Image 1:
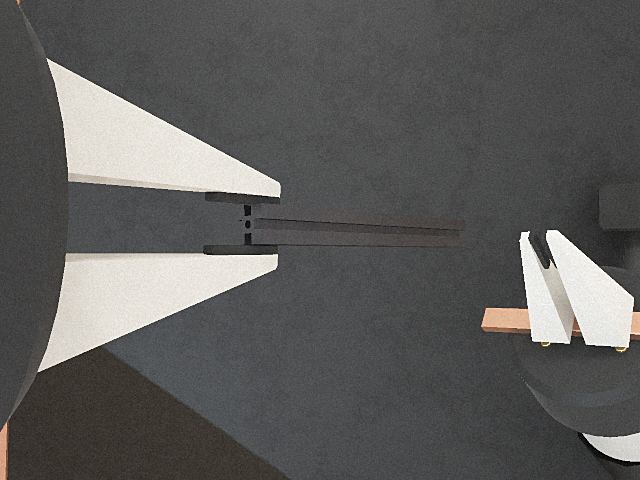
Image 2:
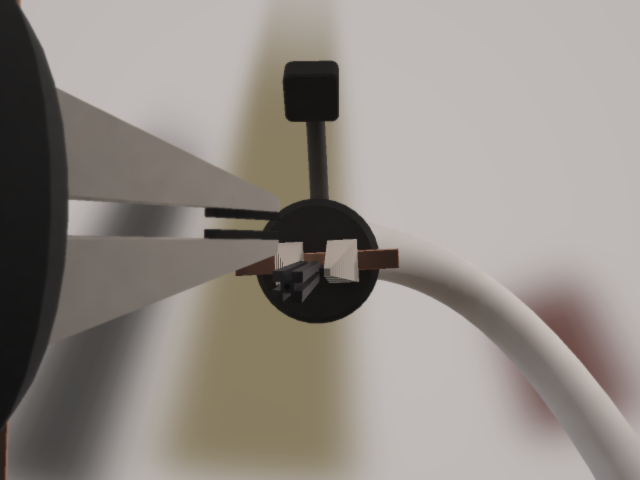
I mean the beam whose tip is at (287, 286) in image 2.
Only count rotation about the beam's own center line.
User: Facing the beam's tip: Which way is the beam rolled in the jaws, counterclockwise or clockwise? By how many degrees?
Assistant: 5° clockwise
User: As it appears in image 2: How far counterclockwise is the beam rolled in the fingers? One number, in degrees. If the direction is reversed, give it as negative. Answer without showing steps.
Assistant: -5
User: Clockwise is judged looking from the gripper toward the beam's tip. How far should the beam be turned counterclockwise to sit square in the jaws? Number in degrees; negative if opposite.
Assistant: -5
